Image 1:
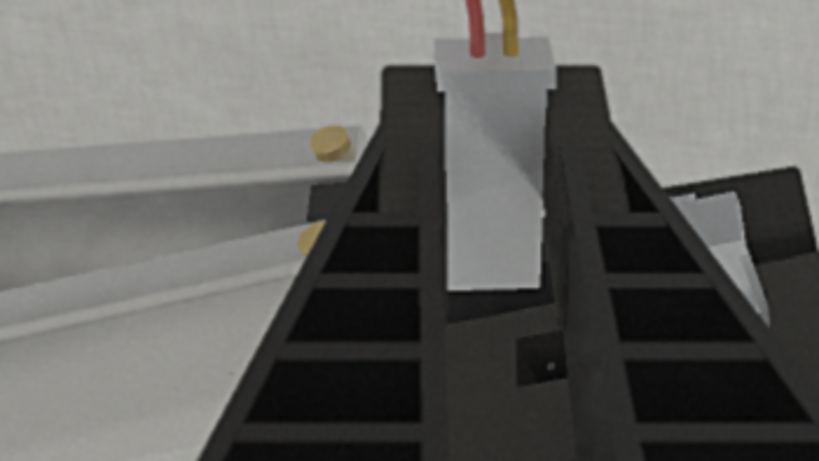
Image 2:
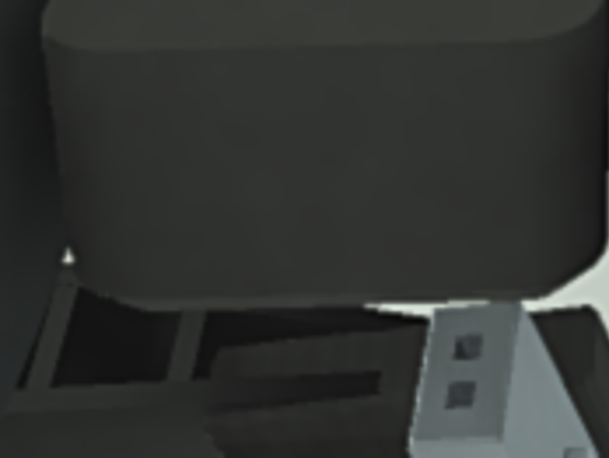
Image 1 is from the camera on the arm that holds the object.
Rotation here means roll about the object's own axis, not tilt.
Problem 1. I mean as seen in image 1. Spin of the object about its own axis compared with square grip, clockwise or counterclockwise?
Counterclockwise
